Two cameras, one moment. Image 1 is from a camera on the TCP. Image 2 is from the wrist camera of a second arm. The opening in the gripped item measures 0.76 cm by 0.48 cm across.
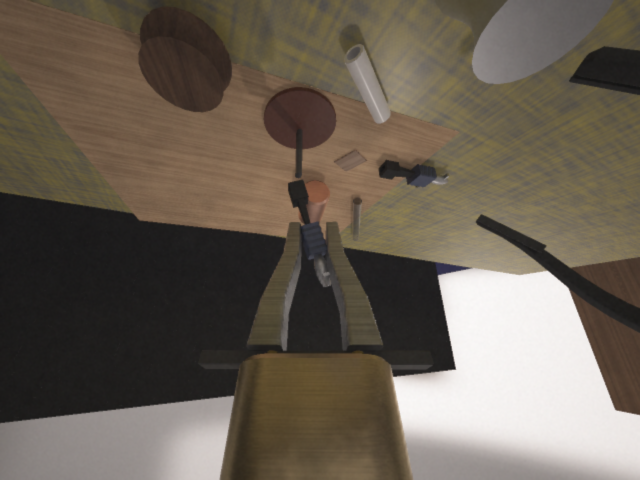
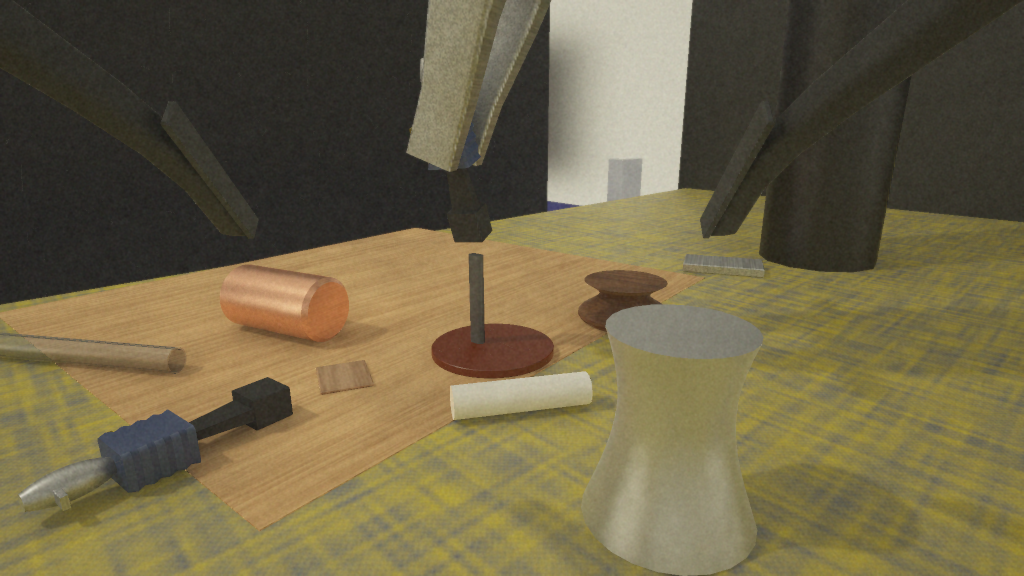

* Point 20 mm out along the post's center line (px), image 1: (298, 200)
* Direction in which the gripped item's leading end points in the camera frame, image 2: [0.20, 0.84, 0.50]
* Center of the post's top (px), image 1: (298, 175)
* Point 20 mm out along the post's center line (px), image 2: (474, 207)
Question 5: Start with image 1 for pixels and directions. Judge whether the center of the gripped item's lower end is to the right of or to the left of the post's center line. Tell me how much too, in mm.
Left, 2.1 mm
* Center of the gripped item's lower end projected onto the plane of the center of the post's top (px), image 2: (473, 253)
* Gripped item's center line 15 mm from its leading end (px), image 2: (465, 204)
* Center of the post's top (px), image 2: (475, 254)
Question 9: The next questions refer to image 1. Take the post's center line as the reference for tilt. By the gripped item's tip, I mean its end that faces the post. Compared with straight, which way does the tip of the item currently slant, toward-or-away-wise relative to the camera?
Toward the camera
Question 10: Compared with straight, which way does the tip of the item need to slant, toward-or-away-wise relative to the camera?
Away from the camera
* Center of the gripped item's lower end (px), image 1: (295, 185)
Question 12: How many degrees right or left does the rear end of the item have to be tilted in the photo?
17° left.
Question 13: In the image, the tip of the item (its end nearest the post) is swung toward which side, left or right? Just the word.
left
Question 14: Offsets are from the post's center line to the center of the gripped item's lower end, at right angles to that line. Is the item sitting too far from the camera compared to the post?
Yes
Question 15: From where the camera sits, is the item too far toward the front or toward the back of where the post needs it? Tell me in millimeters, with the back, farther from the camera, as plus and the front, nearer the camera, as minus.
+2.0 mm
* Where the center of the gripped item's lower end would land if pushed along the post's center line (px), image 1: (295, 177)
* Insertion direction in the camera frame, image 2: [0.00, 0.96, 0.29]
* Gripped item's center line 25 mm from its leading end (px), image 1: (305, 217)
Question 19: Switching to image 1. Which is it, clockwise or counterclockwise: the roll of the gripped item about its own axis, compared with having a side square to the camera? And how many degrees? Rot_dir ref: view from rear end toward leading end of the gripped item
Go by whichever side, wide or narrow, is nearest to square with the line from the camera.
Clockwise, 9 degrees
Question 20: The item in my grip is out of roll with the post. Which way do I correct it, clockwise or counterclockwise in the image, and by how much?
Clockwise, by 15°.
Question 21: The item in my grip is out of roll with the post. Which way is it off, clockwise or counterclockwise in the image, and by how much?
Counterclockwise, by 15°.
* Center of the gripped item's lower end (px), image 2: (473, 236)
